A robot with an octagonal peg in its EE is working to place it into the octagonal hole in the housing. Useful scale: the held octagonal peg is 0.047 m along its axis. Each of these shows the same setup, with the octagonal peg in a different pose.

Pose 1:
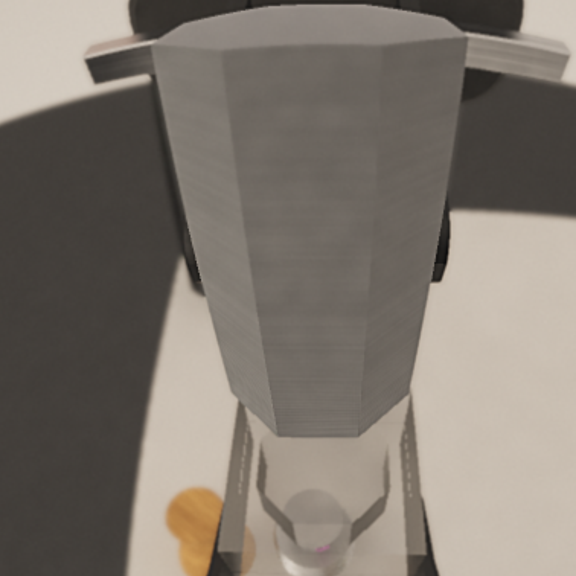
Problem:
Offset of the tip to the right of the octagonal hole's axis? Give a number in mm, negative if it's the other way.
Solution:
0
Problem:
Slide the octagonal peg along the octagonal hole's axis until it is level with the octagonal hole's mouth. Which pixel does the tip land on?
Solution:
(323, 462)

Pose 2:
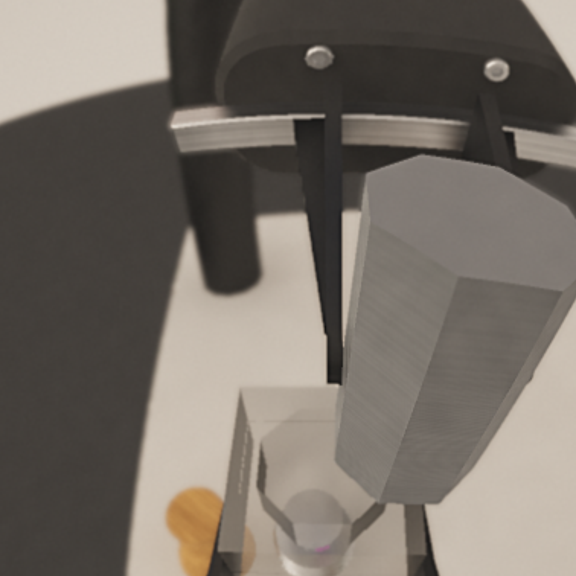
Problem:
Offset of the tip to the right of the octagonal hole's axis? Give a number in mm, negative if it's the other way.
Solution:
+15
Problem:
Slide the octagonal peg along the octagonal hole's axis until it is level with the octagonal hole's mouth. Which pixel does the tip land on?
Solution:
(398, 466)

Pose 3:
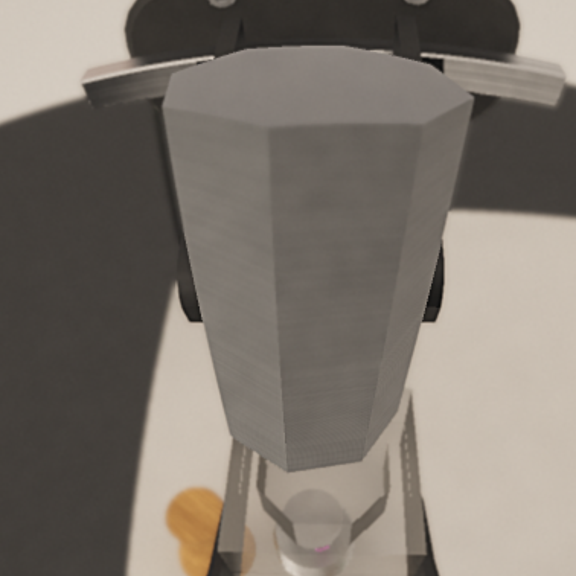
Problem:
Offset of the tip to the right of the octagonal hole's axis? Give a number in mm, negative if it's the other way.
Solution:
-2
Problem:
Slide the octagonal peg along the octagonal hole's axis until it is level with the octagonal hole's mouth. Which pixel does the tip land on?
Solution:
(314, 471)

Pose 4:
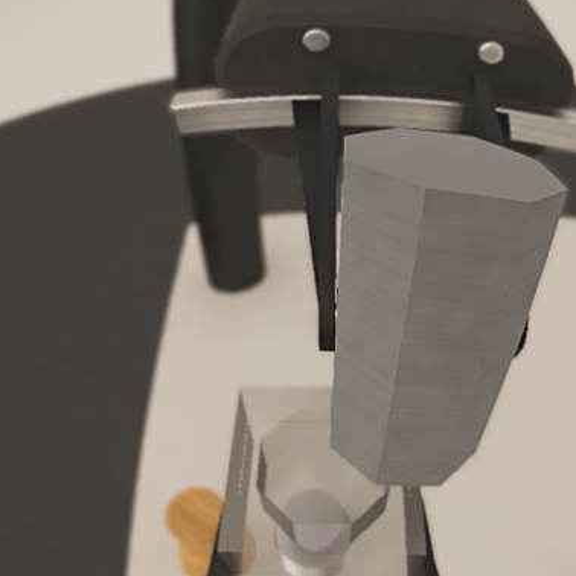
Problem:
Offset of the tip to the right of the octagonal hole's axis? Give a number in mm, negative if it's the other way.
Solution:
+14
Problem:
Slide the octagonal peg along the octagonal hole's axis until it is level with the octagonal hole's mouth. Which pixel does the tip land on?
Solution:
(394, 462)

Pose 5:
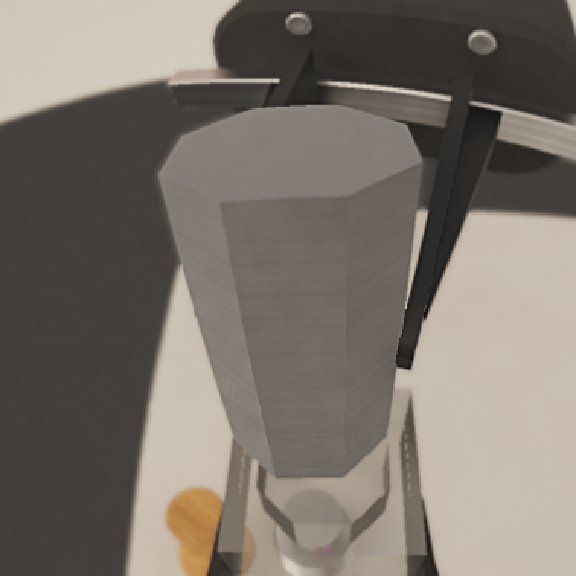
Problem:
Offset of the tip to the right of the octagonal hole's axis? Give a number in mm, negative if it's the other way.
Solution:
-2
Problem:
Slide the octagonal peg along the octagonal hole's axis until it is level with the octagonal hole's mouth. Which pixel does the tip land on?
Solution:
(313, 459)

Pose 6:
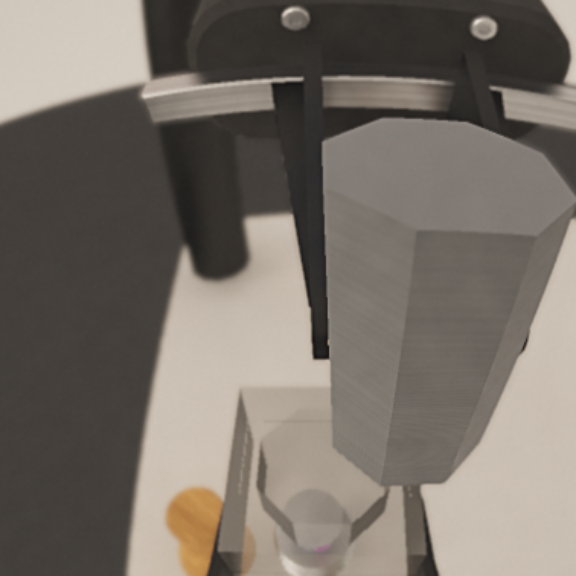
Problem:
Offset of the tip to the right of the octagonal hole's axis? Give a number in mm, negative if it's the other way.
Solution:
+14
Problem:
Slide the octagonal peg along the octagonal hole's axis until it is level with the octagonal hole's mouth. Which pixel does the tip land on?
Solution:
(395, 461)
